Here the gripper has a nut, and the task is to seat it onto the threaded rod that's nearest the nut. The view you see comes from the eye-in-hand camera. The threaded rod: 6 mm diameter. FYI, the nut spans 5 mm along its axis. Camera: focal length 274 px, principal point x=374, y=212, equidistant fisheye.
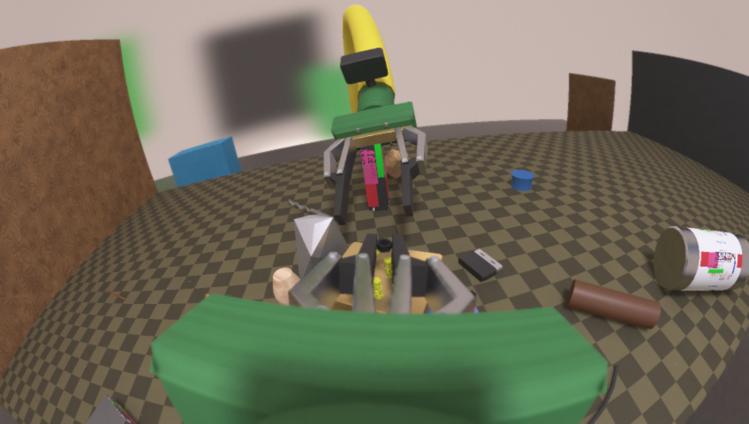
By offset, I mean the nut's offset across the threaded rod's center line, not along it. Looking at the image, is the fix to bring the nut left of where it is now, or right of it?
The fix is to bring it right.
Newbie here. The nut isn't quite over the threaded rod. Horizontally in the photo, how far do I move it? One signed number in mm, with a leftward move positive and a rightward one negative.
-1.8 mm
